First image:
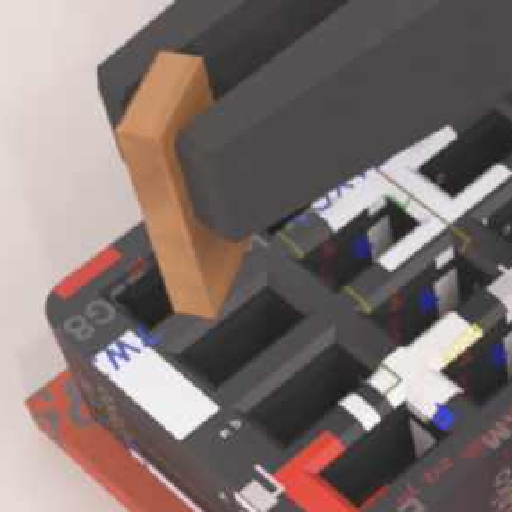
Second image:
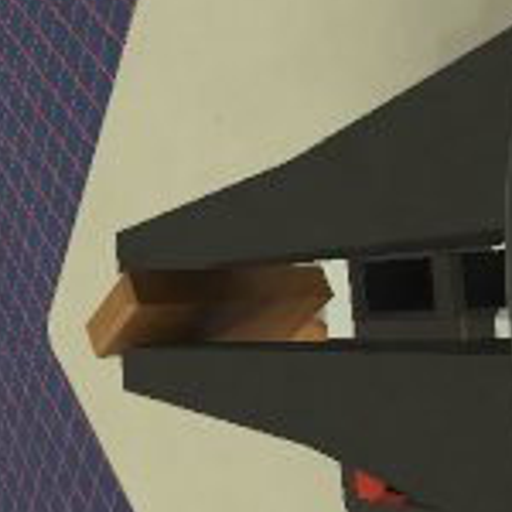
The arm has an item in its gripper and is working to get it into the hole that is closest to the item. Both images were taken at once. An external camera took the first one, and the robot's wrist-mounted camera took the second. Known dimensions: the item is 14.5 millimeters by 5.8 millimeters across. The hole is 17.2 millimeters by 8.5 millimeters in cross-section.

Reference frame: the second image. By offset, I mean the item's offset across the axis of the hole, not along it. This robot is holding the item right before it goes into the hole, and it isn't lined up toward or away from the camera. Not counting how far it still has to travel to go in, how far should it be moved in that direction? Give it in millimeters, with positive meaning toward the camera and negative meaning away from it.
+2 mm
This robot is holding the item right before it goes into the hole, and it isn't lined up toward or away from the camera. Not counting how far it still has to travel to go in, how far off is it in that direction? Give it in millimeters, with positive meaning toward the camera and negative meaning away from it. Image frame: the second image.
-2 mm
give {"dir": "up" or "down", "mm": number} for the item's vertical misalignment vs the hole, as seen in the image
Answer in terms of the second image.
{"dir": "down", "mm": 1}
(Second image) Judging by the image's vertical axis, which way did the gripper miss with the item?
Down
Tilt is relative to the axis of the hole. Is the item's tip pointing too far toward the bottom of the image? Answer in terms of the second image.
Yes
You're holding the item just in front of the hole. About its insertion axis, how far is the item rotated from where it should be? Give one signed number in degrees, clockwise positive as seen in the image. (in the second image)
-29°
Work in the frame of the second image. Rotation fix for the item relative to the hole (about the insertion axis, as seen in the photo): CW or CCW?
CW
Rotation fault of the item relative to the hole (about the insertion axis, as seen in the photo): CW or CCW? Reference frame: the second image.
CCW
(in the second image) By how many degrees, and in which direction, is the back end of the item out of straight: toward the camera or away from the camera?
2°, toward the camera
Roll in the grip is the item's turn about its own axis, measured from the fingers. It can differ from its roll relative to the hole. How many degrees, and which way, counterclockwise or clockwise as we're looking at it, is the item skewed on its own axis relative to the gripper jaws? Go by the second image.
29 degrees counterclockwise
